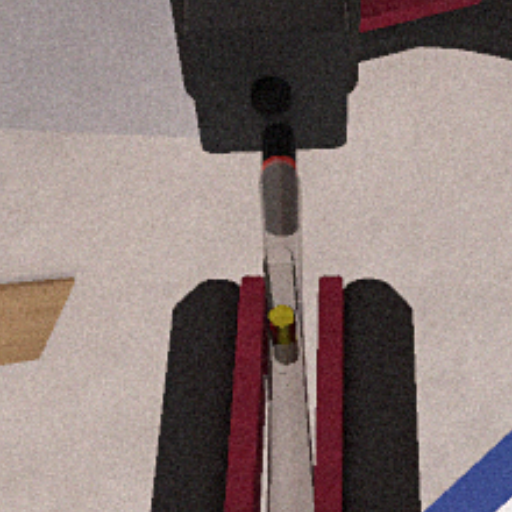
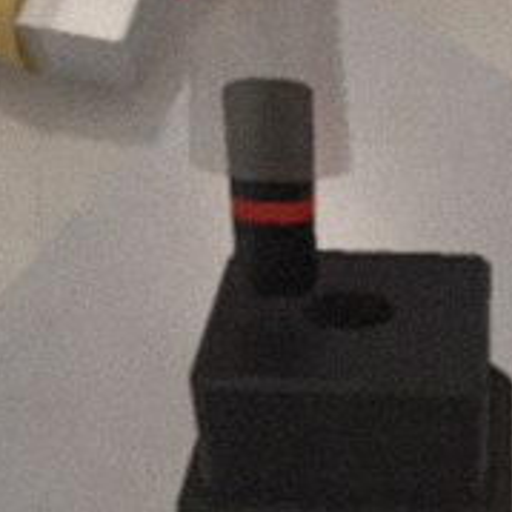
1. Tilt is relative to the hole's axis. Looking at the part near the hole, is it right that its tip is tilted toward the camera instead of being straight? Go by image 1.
No

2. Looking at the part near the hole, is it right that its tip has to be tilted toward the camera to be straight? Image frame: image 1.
Yes

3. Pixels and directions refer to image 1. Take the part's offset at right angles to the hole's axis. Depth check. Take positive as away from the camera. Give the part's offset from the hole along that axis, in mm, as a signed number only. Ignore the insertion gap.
+3.1

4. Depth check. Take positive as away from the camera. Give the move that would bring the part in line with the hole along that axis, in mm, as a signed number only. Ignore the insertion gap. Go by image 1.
-3.1
